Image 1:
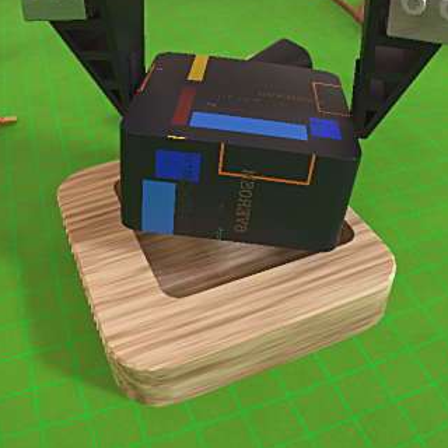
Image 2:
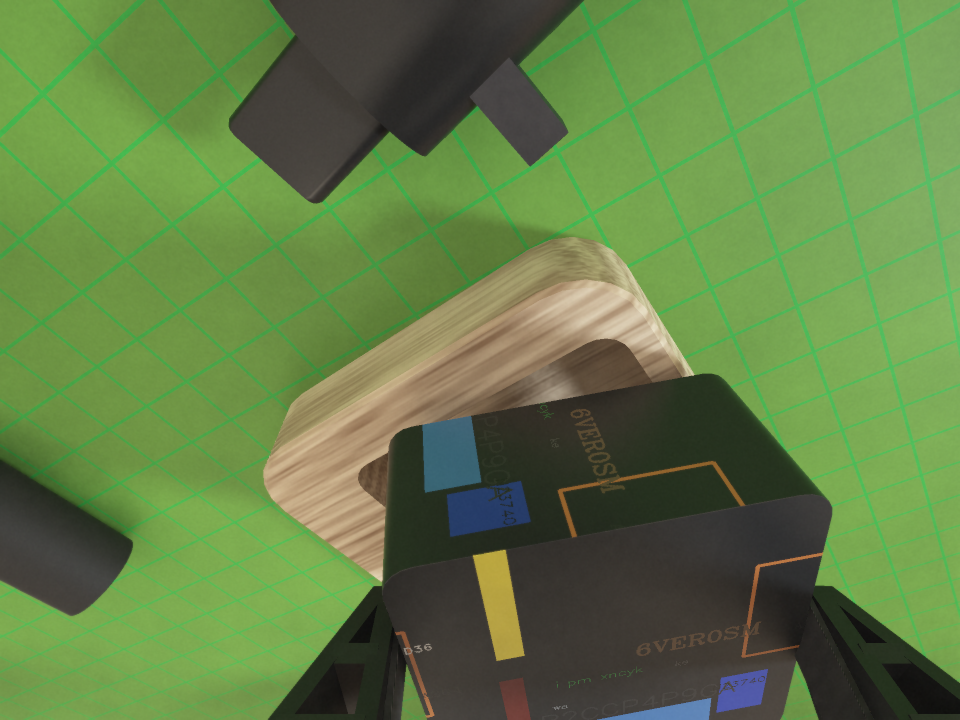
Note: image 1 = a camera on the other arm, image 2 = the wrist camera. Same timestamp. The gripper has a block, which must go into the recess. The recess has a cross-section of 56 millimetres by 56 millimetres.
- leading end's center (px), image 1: (234, 181)
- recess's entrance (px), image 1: (227, 206)
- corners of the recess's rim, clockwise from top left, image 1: (109, 180), (269, 139), (361, 238), (167, 303)
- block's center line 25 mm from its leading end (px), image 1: (244, 101)
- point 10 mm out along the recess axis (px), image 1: (226, 178)
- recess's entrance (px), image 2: (553, 499)
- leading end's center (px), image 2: (568, 522)
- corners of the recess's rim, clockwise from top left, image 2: (346, 475), (615, 327), (747, 521), (512, 613)
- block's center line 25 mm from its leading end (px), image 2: (609, 654)
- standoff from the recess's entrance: 8 mm
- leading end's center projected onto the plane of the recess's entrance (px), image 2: (563, 490)
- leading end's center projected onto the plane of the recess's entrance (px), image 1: (234, 202)
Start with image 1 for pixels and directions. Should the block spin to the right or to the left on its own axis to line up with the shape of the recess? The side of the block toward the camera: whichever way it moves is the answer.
right
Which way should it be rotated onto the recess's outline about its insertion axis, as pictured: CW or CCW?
CCW
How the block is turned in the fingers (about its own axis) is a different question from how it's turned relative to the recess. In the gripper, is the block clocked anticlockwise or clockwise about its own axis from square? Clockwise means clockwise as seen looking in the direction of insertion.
anticlockwise
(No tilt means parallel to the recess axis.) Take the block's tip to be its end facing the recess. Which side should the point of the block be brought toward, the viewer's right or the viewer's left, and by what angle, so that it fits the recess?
The viewer's right, 6.9°
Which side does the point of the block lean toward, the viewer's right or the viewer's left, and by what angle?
The viewer's left, 6.9°
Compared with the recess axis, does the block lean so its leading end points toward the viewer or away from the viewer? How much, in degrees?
toward, 3.1°
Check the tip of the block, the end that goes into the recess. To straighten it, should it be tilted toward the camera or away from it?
Away from it
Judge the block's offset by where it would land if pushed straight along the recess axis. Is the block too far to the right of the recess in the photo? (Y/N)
Y
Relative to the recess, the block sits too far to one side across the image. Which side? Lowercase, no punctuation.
right
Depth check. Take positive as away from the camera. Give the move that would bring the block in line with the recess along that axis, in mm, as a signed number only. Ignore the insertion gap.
-2
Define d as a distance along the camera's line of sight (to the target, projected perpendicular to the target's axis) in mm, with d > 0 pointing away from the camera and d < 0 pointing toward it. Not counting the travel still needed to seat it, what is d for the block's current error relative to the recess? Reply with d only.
2
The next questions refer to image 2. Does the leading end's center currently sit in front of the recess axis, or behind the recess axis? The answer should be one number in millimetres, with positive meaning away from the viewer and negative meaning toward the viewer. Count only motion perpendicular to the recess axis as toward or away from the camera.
-2
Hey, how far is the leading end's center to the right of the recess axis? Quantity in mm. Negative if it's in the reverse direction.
+2
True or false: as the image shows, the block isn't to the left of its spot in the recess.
True
